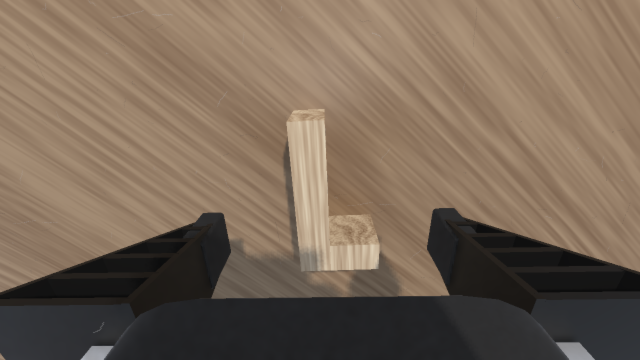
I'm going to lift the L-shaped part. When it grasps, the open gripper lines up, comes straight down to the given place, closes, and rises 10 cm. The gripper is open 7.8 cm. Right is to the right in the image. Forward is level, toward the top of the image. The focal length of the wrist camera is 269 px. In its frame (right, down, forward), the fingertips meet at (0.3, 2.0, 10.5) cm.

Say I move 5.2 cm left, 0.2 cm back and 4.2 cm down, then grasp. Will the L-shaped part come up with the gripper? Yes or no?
No

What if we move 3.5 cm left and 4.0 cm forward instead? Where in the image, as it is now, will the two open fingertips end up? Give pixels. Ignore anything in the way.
(105, 133) and (340, 126)

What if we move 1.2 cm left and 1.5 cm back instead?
(204, 262) and (394, 259)
